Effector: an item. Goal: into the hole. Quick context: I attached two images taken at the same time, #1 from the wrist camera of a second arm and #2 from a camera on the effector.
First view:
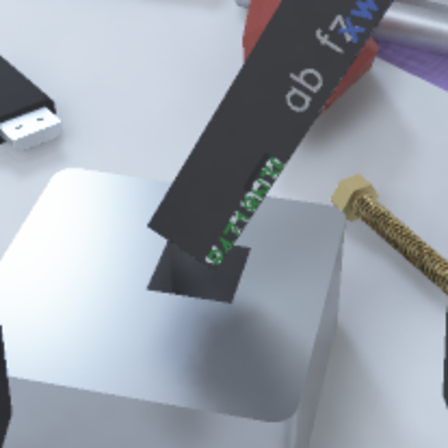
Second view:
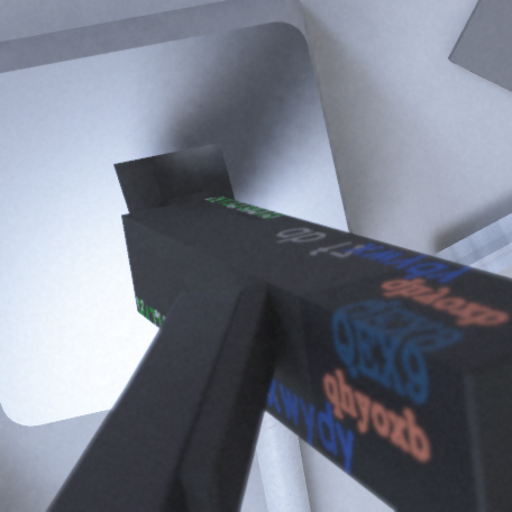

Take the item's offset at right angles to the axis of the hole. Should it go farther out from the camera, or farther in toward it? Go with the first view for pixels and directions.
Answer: Farther out from the camera, 3.3 mm.

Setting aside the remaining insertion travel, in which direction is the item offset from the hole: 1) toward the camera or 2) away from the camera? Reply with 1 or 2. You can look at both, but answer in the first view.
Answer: 1

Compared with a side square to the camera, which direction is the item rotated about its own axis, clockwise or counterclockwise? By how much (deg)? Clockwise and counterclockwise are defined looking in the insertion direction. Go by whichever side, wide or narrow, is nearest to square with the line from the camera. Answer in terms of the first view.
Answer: clockwise, 3.4°

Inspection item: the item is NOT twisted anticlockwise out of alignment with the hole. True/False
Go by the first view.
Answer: True

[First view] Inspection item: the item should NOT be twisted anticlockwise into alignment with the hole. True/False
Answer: False

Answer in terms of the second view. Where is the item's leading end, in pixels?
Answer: (178, 252)

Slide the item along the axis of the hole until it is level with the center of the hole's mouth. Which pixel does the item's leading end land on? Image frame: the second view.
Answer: (186, 221)

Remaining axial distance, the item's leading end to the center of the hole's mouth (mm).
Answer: 11.5 mm

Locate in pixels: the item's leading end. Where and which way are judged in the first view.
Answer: (193, 232)

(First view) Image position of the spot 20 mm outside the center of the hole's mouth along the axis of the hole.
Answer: (197, 184)

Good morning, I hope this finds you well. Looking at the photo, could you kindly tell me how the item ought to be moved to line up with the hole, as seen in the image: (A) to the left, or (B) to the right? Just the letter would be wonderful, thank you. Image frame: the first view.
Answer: B

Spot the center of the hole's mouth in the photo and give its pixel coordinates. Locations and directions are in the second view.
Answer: (180, 201)

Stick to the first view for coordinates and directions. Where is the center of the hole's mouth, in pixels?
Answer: (199, 268)

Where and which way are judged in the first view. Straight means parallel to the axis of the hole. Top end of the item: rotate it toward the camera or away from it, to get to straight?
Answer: Toward

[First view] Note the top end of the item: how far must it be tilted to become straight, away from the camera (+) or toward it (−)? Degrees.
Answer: -2.1°

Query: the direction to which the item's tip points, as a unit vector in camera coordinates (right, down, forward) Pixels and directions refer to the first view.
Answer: [-0.47, 0.74, 0.48]

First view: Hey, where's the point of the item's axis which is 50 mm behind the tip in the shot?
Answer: (334, 8)

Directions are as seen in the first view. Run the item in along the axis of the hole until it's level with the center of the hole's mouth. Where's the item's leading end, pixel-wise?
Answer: (194, 280)

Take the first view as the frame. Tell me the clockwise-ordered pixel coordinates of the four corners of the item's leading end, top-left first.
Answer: (174, 195), (238, 237), (213, 272), (145, 227)

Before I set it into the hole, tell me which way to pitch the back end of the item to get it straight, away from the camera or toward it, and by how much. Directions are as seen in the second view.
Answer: Away from the camera by 21.4°

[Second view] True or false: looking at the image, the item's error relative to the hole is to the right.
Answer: True

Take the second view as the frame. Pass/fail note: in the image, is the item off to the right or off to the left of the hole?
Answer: Off to the right
